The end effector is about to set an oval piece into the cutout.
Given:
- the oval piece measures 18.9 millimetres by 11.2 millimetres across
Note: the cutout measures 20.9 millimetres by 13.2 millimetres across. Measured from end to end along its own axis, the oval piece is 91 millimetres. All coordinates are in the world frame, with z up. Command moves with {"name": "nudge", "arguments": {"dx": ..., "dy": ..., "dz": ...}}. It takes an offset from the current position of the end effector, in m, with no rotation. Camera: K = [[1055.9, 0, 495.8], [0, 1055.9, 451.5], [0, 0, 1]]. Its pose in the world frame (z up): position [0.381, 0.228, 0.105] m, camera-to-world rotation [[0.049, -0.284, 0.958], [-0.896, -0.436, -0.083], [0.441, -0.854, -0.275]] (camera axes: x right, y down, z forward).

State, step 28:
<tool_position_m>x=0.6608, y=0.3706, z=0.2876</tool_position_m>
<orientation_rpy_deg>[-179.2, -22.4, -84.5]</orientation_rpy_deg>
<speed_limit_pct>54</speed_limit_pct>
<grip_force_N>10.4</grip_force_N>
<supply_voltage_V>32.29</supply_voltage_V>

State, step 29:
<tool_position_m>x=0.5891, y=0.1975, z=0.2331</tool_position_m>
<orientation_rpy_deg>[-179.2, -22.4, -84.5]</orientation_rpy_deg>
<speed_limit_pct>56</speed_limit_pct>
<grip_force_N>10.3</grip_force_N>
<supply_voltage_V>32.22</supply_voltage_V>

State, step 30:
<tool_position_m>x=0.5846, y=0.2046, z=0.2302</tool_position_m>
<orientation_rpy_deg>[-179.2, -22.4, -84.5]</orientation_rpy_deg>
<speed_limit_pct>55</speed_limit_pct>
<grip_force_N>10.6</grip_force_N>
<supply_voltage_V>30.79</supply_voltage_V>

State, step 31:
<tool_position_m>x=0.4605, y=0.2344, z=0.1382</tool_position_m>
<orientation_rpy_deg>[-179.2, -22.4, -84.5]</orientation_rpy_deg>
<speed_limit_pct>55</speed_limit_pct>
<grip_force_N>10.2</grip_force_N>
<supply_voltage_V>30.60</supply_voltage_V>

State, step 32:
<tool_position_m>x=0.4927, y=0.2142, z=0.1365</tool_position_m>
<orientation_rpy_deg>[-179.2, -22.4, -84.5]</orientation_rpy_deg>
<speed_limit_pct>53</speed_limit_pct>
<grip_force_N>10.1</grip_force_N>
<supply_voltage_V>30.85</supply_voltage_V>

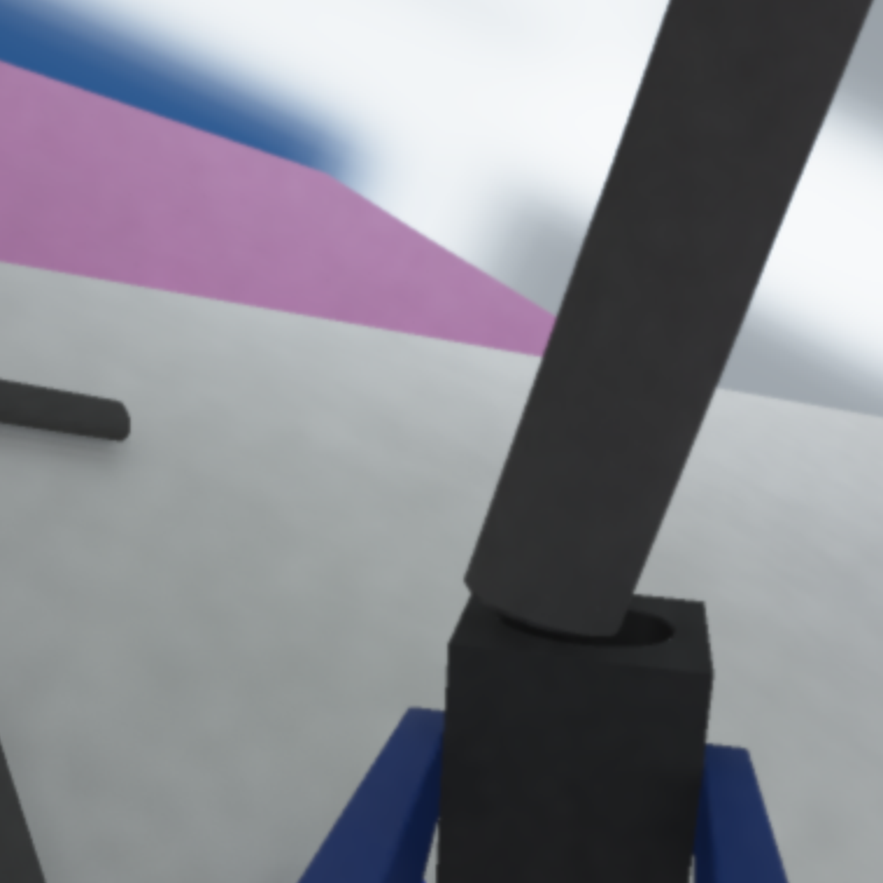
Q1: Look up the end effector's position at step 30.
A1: x=0.5846, y=0.2046, z=0.2302
